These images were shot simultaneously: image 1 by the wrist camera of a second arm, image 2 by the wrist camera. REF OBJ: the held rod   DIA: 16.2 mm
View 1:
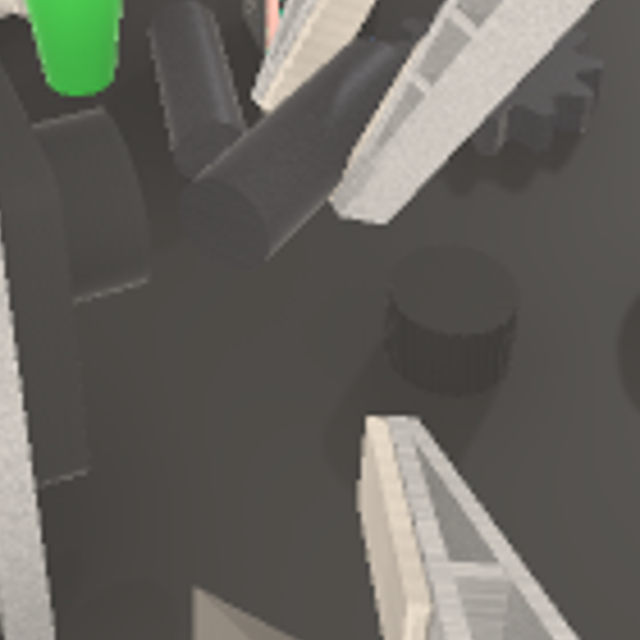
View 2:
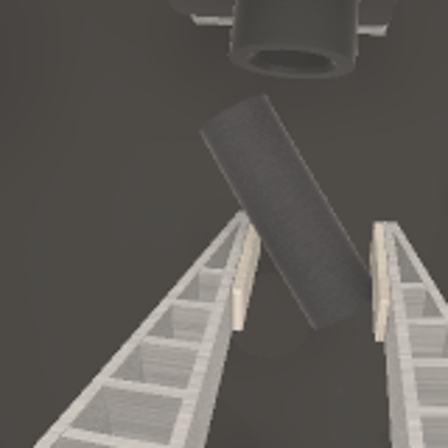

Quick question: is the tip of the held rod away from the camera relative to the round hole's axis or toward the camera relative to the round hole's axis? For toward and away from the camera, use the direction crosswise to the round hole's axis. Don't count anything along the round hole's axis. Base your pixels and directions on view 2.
Away
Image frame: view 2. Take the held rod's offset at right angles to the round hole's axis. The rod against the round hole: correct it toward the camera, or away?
toward the camera
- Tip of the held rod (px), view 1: (223, 225)
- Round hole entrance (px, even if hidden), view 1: (120, 195)
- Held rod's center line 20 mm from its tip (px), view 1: (292, 160)
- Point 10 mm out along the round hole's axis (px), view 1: (181, 179)
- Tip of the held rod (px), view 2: (232, 113)
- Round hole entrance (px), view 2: (292, 62)
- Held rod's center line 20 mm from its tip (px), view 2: (279, 195)
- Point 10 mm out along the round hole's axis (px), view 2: (288, 108)
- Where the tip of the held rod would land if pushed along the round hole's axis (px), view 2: (238, 60)
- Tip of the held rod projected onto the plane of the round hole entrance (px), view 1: (147, 247)
